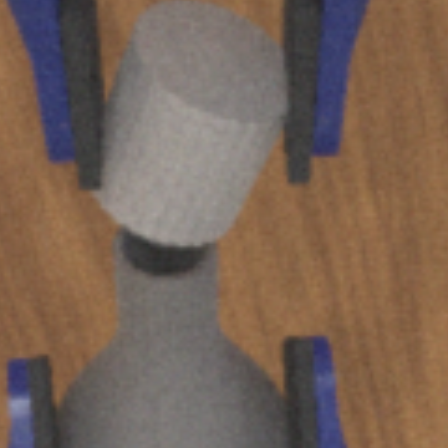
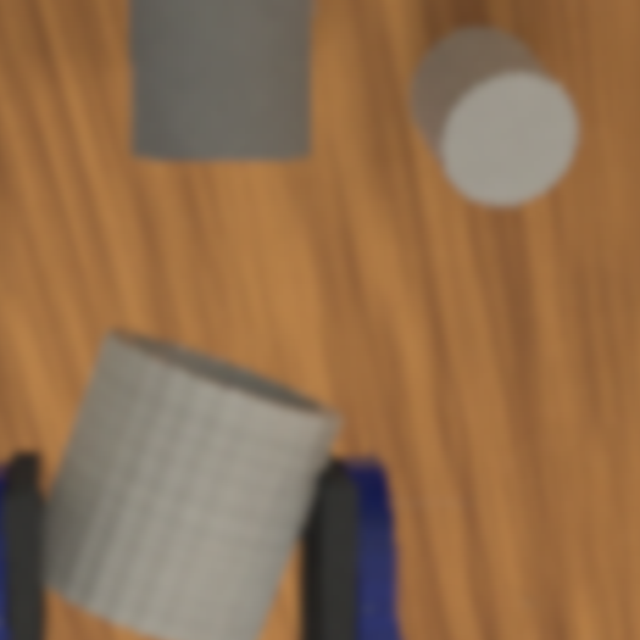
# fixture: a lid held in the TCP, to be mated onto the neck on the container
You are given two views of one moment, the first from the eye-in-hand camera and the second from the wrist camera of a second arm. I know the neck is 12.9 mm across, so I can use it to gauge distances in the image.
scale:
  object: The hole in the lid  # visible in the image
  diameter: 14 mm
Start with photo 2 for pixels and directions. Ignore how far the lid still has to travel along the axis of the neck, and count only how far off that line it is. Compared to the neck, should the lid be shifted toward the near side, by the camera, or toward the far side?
Toward the far side, 5.7 mm.
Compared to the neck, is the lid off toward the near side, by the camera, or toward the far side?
Toward the near side, 5.7 mm.
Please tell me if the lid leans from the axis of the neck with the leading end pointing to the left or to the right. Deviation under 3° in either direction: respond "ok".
Right
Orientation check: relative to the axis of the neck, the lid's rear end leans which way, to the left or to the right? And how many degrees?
Left, 20°
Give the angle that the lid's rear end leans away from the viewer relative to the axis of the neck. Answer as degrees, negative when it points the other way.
-1
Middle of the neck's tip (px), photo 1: (164, 243)
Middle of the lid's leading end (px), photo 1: (162, 186)
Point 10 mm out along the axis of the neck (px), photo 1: (162, 181)
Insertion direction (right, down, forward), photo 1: [0.00, 0.52, 0.85]
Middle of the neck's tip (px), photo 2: (220, 158)
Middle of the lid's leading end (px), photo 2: (225, 373)
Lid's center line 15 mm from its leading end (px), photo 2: (152, 570)
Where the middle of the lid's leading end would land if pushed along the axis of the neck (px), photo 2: (225, 160)
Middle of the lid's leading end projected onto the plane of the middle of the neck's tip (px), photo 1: (165, 278)
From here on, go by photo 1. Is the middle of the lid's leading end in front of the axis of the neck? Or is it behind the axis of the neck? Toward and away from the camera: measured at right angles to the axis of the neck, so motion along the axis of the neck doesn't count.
In front
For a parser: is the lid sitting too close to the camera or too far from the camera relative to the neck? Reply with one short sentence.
It is too close to the camera.
